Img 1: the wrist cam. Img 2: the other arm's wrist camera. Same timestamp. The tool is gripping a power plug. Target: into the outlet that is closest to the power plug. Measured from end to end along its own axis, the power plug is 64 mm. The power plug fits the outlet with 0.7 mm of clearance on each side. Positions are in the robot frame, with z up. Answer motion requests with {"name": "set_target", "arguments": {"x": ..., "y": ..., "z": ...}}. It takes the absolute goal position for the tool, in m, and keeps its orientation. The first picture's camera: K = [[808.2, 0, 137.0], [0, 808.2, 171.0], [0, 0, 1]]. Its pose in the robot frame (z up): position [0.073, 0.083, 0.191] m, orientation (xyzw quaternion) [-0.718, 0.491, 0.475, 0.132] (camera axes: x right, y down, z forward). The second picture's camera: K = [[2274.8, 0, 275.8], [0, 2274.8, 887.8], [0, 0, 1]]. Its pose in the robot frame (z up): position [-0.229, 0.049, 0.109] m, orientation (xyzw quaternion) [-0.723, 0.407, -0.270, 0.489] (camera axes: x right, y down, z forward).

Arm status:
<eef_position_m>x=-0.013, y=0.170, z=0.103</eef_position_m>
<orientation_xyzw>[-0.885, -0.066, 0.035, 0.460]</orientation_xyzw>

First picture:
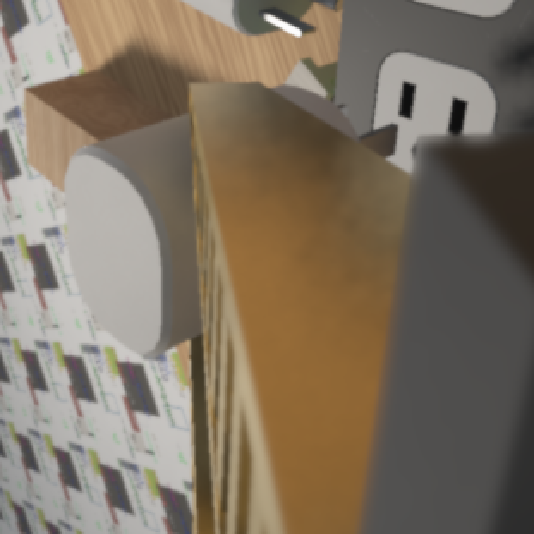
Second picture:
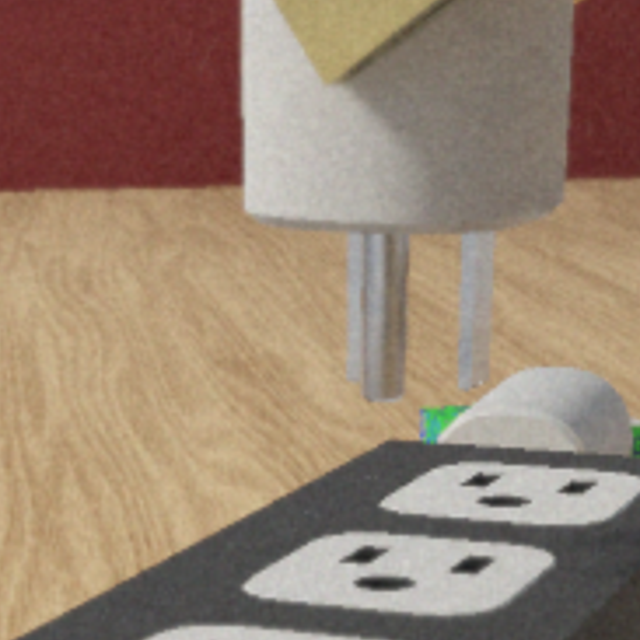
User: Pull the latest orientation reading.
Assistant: [-0.885, -0.066, 0.035, 0.460]

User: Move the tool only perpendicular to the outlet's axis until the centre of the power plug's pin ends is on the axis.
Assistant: {"name": "set_target", "arguments": {"x": -0.013, "y": 0.169, "z": 0.103}}

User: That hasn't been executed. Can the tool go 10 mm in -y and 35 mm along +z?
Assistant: {"name": "set_target", "arguments": {"x": -0.013, "y": 0.160, "z": 0.138}}
